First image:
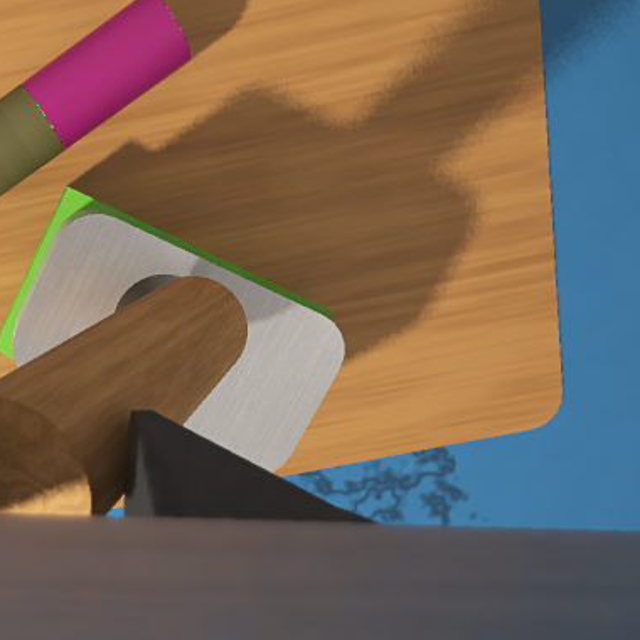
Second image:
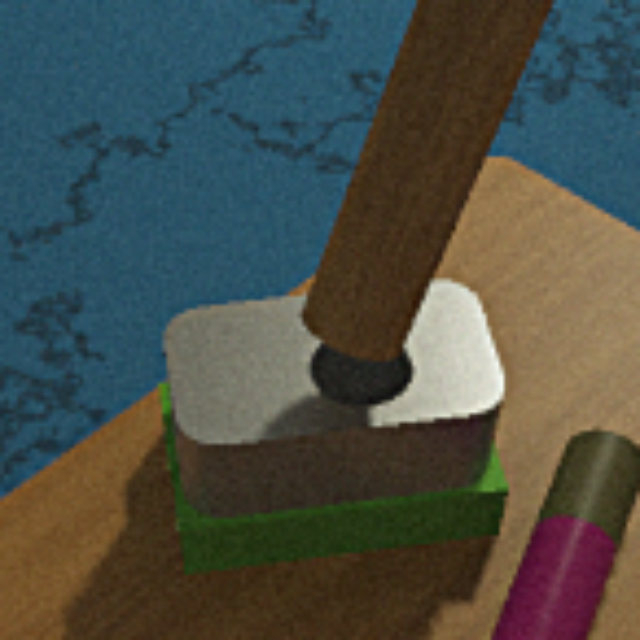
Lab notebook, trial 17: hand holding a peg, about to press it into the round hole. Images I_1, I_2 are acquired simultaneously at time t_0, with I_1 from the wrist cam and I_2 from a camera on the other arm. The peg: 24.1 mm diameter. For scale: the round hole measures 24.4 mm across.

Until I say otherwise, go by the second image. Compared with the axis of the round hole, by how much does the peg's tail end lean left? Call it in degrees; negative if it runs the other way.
-17
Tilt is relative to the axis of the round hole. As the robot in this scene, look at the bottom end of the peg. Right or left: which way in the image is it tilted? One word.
left
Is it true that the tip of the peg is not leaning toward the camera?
No
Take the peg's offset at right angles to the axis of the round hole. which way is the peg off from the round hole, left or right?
left
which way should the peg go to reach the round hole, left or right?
right
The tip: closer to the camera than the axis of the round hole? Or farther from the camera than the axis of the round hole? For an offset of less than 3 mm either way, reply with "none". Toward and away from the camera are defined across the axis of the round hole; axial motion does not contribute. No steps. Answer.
Closer
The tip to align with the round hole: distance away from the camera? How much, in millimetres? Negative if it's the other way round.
4.0
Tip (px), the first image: [193, 329]
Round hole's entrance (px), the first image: [162, 324]
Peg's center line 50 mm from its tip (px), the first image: [122, 387]
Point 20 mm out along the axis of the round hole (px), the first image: [175, 339]
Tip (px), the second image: [352, 330]
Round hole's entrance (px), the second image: [361, 368]
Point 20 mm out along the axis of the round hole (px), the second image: [365, 304]
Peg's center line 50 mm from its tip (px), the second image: [439, 114]
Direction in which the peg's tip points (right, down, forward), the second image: [-0.29, 0.71, 0.64]
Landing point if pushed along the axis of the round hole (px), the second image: [349, 380]
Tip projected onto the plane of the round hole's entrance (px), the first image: [181, 317]
